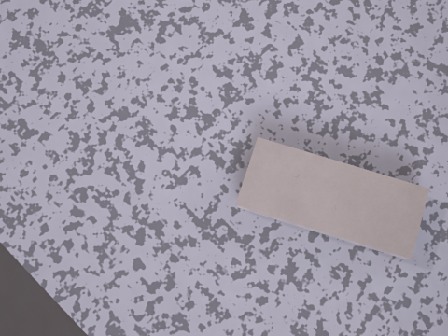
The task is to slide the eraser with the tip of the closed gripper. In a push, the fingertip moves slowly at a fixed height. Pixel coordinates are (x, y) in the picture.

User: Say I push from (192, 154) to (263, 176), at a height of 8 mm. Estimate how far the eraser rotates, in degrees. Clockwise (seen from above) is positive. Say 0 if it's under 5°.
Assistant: 0
